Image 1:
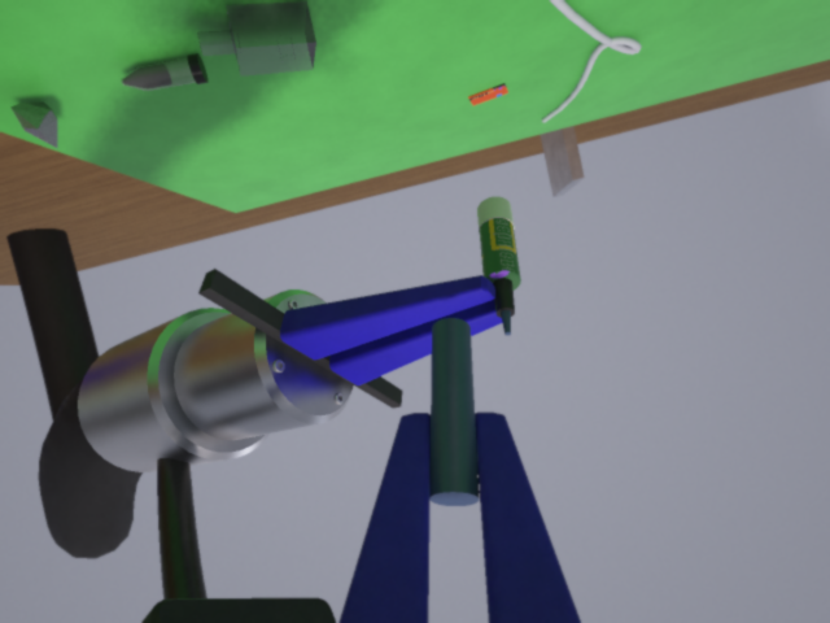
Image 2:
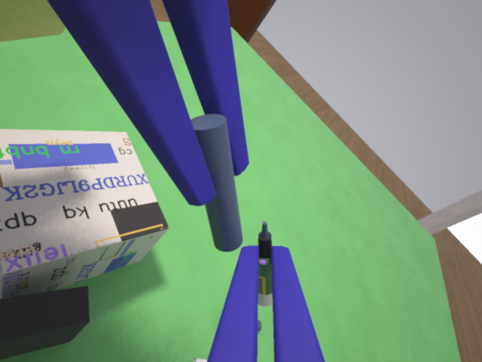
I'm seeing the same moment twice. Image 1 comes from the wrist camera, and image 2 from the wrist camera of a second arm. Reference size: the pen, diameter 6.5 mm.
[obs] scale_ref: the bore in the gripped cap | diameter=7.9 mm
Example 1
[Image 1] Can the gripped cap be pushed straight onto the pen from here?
No. Swing the gripped cap's tail end 3° away from the camera, pivoting on its leading end. Shift the gripped cap 17 mm right and 8 mm away from the camera. Then push it straight on.
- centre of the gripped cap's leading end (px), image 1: (451, 328)
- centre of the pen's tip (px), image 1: (508, 334)
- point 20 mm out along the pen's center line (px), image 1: (514, 393)
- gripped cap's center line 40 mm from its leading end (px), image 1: (453, 461)
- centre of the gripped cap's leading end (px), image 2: (228, 241)
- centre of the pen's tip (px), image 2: (264, 222)
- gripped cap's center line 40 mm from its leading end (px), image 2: (211, 149)
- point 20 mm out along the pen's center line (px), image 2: (264, 184)
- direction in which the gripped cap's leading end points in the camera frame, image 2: [0.11, 0.81, 0.58]
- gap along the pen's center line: 2 mm
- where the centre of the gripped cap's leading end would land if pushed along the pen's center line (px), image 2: (228, 244)
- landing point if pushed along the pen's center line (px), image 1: (451, 323)
